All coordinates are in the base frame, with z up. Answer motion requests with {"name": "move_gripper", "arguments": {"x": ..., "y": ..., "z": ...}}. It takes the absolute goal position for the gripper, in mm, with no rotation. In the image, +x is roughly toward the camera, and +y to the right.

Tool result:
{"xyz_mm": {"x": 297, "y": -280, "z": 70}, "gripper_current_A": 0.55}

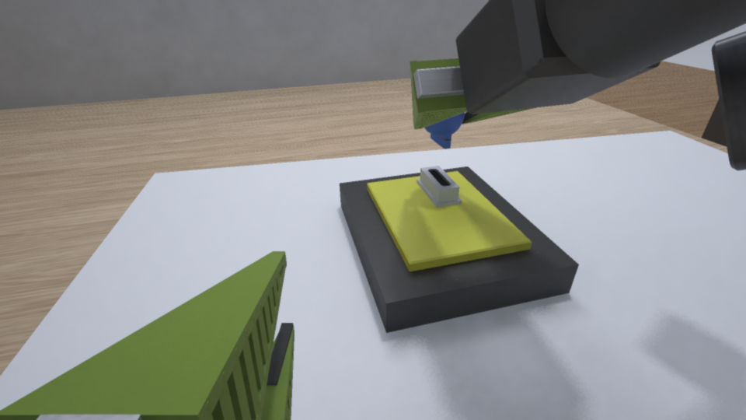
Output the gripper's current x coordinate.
297
